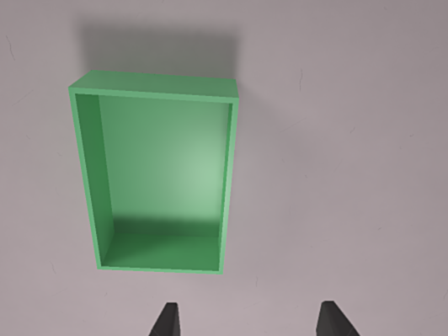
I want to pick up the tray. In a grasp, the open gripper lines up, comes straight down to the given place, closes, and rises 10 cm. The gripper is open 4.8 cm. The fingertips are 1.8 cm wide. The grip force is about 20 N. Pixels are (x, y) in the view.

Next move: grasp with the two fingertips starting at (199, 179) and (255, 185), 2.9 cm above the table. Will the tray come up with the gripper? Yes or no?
Yes
